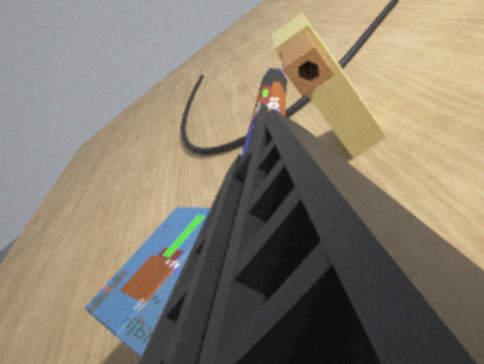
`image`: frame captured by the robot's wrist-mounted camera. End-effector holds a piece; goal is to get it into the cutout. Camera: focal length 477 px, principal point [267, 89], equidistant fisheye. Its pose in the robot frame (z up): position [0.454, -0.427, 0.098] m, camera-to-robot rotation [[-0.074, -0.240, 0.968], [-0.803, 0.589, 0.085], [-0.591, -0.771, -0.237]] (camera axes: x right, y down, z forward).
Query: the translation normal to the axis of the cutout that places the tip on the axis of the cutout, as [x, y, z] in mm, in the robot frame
[-0.8, -9.2, -8.4]
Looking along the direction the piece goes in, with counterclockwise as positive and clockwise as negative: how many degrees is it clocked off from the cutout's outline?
20°
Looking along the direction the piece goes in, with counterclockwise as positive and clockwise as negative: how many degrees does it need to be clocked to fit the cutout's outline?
-20°
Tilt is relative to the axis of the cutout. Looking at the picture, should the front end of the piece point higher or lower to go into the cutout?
higher
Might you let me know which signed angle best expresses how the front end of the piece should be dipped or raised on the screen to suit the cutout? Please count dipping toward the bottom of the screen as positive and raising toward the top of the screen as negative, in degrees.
-2°
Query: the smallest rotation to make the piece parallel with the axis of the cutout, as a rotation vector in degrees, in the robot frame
[0, -3, 2]
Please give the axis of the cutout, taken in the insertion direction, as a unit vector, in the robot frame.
[1.00, -0.09, 0.00]
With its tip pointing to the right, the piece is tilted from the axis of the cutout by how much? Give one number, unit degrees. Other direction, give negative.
+3
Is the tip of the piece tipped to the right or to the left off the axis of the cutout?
Right
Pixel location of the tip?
[274, 79]
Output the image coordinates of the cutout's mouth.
[308, 71]
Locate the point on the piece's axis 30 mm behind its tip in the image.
[270, 106]
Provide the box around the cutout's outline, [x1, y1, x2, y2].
[298, 60, 319, 82]
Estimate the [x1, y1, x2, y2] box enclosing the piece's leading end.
[263, 68, 286, 89]
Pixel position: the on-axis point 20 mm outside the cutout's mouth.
[314, 88]
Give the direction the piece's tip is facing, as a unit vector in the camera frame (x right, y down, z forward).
[0.06, -0.26, 0.96]
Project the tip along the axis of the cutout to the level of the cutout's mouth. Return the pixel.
[274, 68]
